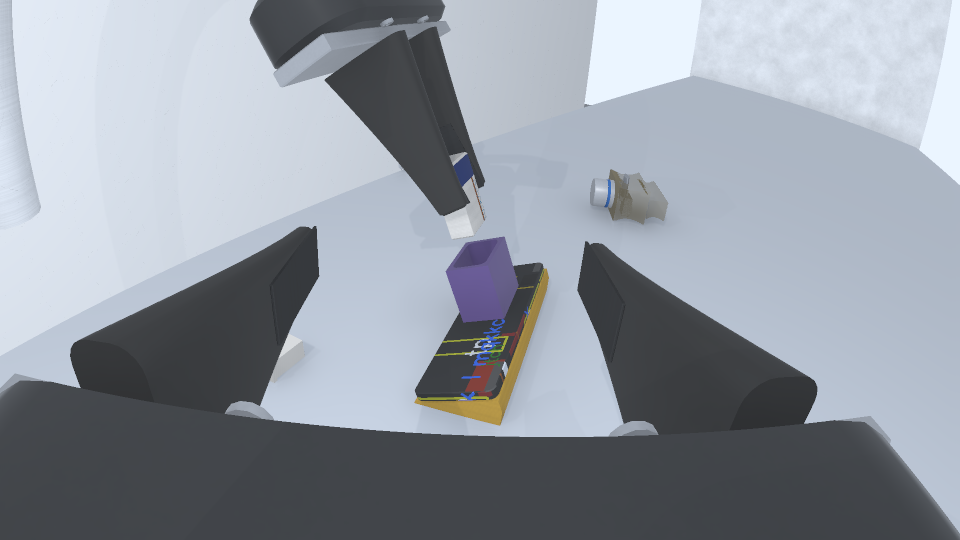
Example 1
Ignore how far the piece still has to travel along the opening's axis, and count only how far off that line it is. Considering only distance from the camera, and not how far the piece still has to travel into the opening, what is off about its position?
It is too close to the camera
